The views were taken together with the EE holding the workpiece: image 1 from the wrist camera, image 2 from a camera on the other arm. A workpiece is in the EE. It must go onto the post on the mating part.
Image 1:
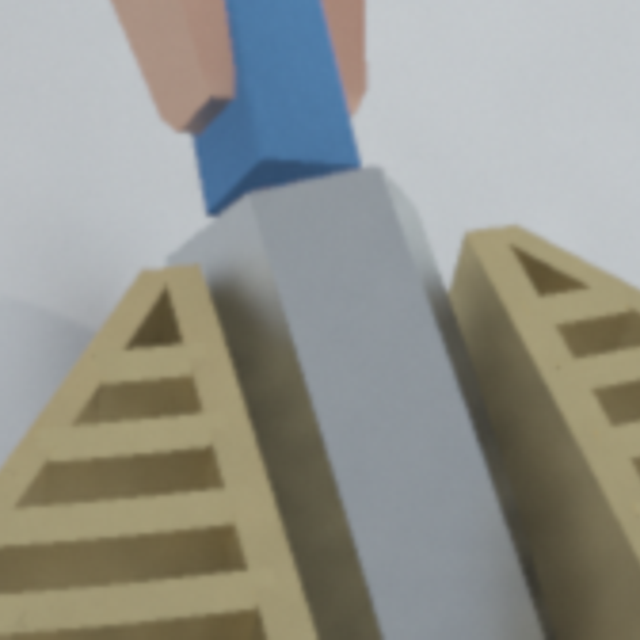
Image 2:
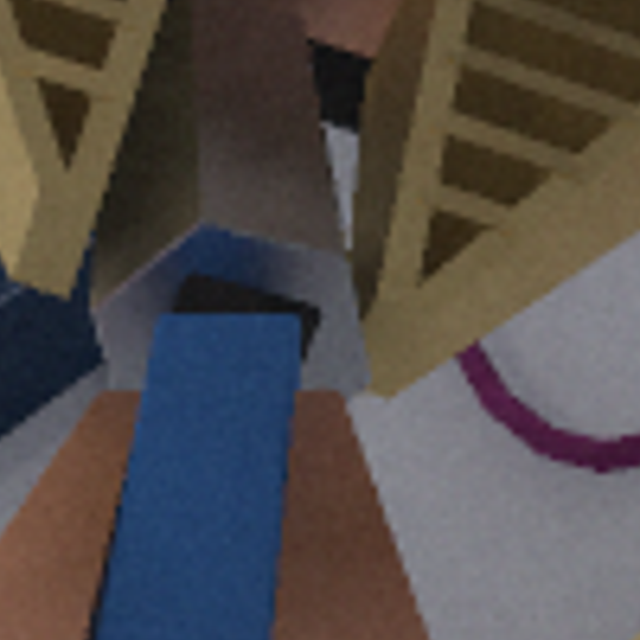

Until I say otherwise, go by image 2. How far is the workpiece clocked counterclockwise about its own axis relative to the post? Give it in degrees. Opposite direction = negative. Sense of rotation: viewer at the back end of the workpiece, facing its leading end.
20
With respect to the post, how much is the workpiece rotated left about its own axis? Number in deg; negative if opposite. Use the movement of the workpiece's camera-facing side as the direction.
-20
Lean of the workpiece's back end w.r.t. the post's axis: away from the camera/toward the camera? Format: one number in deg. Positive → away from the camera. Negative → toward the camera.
0
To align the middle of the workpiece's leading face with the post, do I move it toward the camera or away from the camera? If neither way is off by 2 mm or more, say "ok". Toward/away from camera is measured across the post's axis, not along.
ok
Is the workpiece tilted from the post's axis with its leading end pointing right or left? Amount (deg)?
6 deg right
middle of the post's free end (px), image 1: [283, 192]
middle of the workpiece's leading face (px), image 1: [291, 229]
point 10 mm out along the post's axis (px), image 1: [307, 305]
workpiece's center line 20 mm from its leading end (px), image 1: [366, 464]
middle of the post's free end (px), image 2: [230, 374]
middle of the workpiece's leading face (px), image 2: [233, 349]
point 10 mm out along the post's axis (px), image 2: [239, 302]
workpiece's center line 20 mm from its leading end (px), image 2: [223, 215]
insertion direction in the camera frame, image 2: [0.02, 0.51, -0.86]
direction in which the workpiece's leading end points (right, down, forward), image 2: [0.13, 0.53, -0.84]
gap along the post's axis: 3.4 mm
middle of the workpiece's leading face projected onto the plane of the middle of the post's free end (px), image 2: [230, 374]
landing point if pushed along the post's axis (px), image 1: [283, 192]
